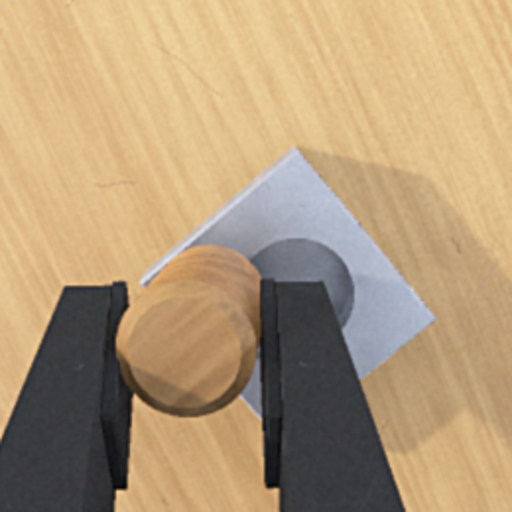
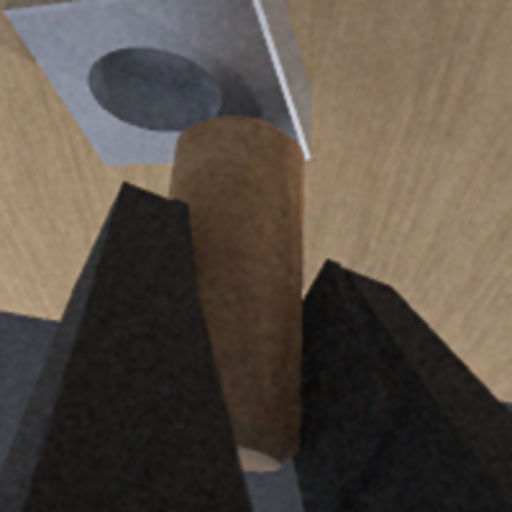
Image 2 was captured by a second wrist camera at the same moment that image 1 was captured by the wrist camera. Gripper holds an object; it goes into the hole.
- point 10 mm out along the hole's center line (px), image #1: (298, 308)
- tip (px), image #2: (240, 143)

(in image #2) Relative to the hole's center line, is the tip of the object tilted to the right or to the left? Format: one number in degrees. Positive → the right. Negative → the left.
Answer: -2

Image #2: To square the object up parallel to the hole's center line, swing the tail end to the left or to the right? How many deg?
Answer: left, 2°
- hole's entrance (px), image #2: (153, 92)
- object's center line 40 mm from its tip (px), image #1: (185, 350)
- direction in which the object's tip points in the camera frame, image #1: [0.09, -0.20, 0.98]
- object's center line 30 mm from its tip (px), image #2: (222, 349)
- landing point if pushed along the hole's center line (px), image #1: (211, 294)
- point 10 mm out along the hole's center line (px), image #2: (141, 147)

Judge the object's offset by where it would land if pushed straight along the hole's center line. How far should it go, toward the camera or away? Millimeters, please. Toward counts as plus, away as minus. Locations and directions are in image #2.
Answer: +4.7 mm

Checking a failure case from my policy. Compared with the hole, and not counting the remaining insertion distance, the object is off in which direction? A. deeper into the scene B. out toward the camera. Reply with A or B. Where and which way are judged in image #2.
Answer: A

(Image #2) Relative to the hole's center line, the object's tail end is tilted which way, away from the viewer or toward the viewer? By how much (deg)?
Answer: away, 2°
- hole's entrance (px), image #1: (296, 295)
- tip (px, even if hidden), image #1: (211, 298)
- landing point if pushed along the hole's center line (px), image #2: (241, 127)
